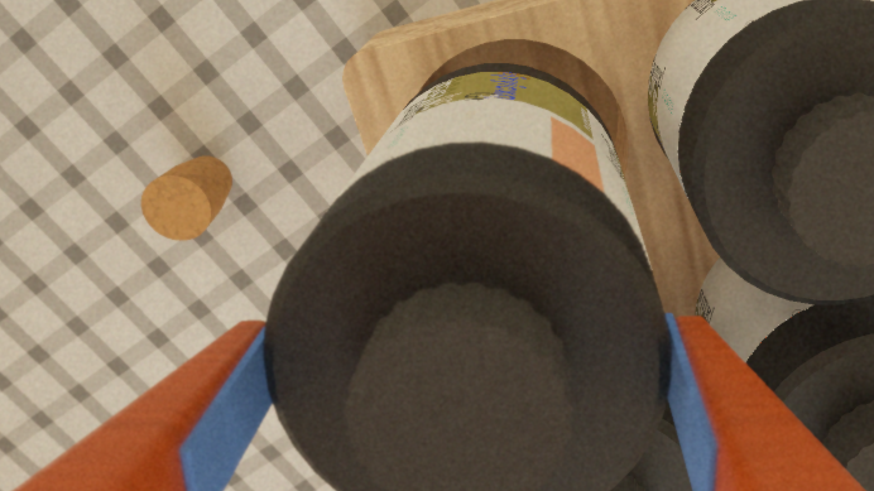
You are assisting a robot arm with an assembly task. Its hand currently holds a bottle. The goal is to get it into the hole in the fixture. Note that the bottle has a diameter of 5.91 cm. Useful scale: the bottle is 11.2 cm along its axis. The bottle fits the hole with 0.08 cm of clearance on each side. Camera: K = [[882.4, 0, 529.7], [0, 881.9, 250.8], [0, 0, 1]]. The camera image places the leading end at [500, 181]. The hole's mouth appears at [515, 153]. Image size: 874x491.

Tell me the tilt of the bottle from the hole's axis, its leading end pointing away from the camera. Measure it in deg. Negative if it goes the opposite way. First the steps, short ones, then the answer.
Leading end at [500, 181]
50 mm back along its center line: [487, 252]
If it were straight, that would be at [491, 261]
The difference has a component of 8.5 px nearer to the camera
At about 4.67 px/mm, that's 8.5 / 4.67 = 1.8 mm
Its tail end leans asin(1.8 / 50) = 2° that way, so its leading end points further from the camera
=> 2
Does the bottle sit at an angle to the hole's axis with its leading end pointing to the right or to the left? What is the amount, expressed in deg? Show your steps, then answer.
Leading end at [500, 181]
50 mm back along its center line: [487, 252]
If it were straight, that would be at [491, 261]
The difference has a component of 3.9 px to the left
At about 5.1 px/mm, that's 3.9 / 5.1 = 0.8 mm
Its tail end leans asin(0.8 / 50) = 1° that way, so its leading end points to the right
=> 1° right
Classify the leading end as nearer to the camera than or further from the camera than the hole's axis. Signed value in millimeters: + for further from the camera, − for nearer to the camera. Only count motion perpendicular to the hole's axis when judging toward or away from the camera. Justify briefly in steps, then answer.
Leading end at [500, 181], hole at [515, 153]
Gap along the axis ≈ 19.4 mm
Pushed straight in, it lands at [502, 158]
Its miss has a component of 6.4 px further from the camera
Scale that way ≈ 3.58 px/mm
Offset = 6.4 / 3.58 = 1.8 mm
=> 1.8
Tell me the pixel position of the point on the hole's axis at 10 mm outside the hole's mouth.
[514, 164]
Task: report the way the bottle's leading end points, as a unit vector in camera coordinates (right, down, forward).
[0.02, -0.35, 0.94]
